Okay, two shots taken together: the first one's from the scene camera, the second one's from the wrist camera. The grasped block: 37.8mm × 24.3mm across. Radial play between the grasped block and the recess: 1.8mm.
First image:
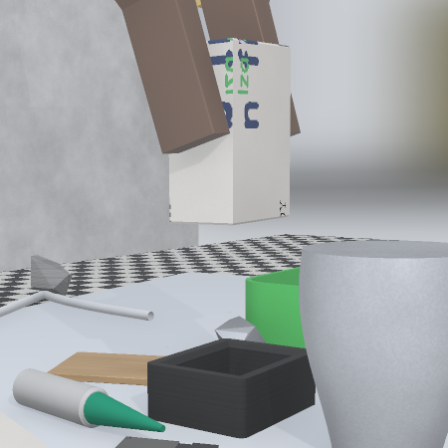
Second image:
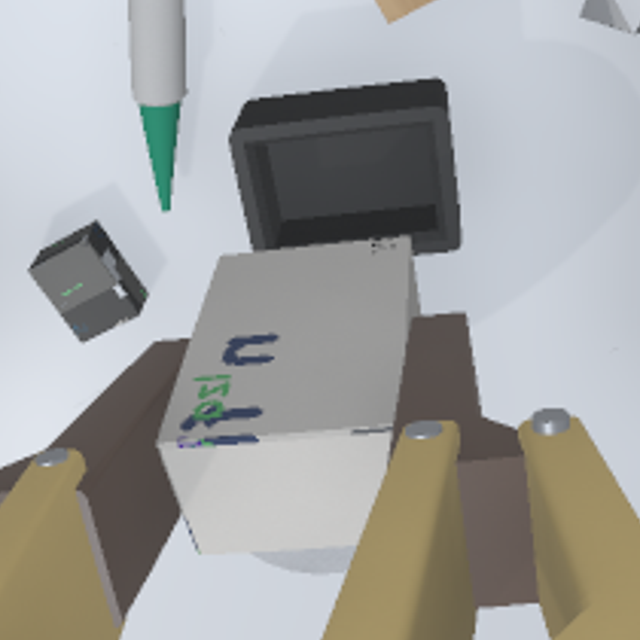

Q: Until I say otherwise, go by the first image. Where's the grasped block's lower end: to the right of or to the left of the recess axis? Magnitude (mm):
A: 1.0 mm left
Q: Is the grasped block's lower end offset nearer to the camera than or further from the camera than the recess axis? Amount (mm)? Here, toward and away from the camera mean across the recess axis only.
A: 1.0 mm nearer
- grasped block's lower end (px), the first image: [230, 220]
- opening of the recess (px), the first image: [233, 356]
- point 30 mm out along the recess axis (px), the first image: [233, 271]
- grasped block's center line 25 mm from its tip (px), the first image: [230, 146]
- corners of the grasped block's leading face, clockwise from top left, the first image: [172, 223], [229, 215], [286, 217], [232, 225]
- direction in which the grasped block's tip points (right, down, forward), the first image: [0.03, 0.99, 0.15]
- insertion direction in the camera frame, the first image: [0.02, 0.99, 0.15]
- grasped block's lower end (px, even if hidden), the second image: [324, 296]
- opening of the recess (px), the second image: [347, 191]
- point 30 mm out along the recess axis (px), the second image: [337, 253]
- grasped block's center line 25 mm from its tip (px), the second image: [312, 370]
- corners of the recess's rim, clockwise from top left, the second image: [252, 148], [425, 129], [438, 233], [274, 251]
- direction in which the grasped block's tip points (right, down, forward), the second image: [-0.08, -0.51, 0.86]
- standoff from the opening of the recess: 47.9 mm
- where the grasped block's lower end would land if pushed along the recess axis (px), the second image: [341, 191]
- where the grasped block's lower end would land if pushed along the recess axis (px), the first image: [230, 357]
